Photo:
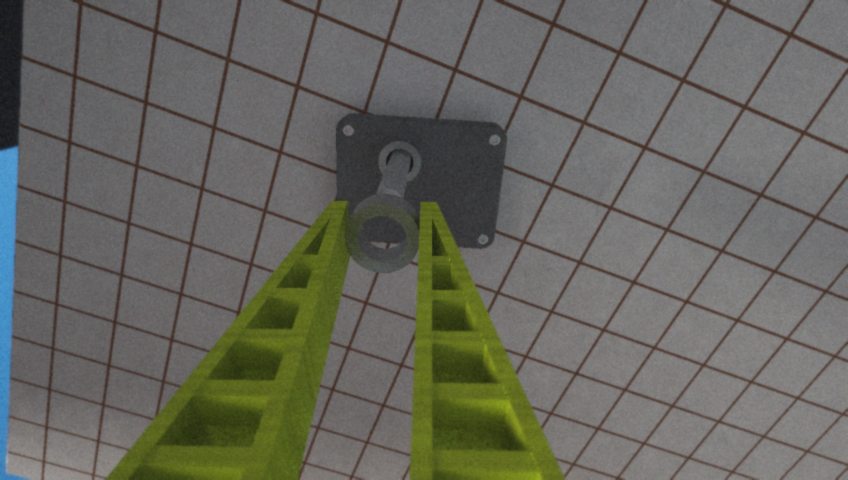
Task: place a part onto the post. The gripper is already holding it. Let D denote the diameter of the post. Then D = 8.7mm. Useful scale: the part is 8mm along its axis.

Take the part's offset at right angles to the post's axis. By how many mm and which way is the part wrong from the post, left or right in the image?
1 mm right
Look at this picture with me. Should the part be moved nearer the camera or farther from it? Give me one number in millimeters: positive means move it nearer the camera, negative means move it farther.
-4 mm
